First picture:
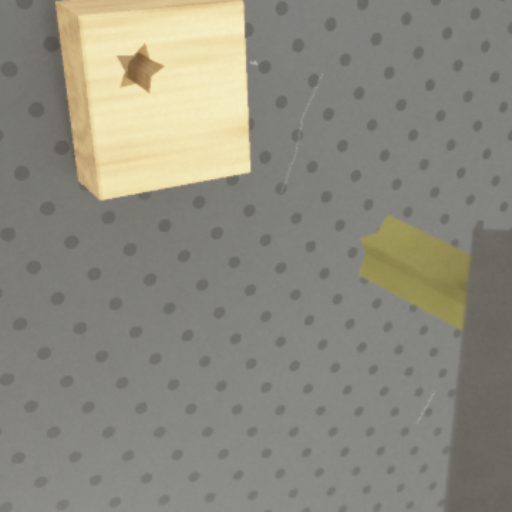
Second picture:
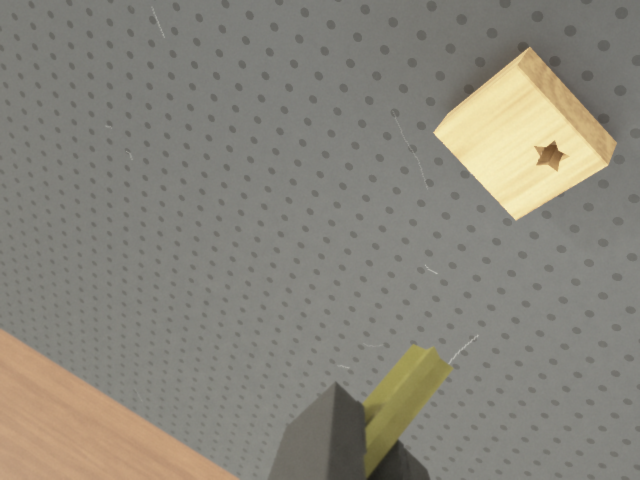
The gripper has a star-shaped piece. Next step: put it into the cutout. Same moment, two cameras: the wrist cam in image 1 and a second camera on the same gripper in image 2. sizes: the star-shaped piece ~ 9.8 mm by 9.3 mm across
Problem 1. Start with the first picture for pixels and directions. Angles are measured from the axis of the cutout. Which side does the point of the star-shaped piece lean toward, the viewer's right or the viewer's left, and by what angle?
The viewer's left, 13.6°

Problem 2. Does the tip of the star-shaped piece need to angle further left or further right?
Further right

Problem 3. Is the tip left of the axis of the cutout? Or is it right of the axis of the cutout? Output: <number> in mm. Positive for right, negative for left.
-1.0

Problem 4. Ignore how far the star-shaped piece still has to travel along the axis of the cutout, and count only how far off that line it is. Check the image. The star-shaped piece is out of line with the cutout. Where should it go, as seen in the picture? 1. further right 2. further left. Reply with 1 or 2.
1

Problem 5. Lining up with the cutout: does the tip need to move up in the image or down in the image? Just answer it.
Up

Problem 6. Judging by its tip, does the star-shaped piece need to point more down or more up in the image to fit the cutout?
down

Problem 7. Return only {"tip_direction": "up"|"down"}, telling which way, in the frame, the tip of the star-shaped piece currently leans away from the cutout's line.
{"tip_direction": "up"}
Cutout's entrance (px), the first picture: (139, 69)
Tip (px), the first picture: (378, 247)
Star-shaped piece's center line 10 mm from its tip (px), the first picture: (430, 274)
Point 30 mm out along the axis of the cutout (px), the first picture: (203, 110)
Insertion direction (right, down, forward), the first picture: [-0.60, -0.43, 0.68]
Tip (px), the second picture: (432, 360)
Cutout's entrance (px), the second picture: (550, 156)
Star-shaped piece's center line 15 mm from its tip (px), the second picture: (389, 412)
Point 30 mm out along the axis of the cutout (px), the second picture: (521, 212)
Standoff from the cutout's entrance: 90.7 mm
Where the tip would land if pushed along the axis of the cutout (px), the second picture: (545, 147)
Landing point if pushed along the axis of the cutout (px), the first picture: (136, 84)

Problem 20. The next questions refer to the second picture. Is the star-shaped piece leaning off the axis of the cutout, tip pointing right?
Yes
